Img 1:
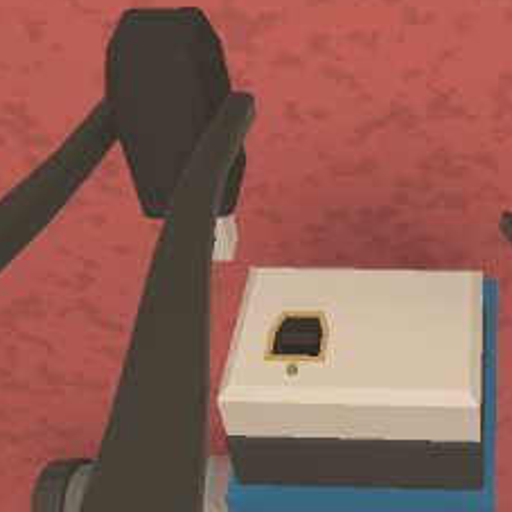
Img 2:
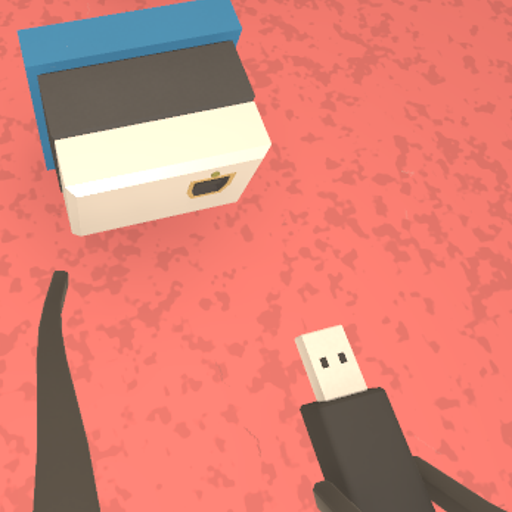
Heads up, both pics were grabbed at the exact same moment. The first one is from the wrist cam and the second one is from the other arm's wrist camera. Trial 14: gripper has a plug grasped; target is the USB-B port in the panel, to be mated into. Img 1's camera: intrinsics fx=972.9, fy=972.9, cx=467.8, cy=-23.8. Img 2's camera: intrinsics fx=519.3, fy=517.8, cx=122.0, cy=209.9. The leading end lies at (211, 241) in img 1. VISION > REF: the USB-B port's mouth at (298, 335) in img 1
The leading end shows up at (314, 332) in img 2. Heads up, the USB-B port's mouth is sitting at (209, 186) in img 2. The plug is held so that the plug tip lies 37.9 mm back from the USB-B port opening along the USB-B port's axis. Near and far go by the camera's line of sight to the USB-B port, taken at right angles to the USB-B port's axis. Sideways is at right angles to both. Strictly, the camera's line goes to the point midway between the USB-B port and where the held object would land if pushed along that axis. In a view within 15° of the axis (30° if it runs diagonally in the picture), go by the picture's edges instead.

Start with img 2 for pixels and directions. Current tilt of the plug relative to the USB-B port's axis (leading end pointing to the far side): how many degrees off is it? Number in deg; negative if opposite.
0

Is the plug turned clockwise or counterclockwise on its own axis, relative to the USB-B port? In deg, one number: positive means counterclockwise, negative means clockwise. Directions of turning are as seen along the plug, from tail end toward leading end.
2

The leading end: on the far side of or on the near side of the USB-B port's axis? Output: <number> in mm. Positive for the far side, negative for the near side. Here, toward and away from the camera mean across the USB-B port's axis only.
-5.9

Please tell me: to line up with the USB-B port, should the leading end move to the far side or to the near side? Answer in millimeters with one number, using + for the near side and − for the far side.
-5.9
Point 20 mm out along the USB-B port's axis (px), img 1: (285, 266)
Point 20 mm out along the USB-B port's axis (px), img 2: (237, 267)
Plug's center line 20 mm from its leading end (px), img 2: (357, 442)
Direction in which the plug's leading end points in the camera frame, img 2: [-0.24, -0.90, 0.36]
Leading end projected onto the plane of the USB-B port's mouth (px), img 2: (249, 162)
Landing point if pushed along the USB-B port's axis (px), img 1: (248, 381)
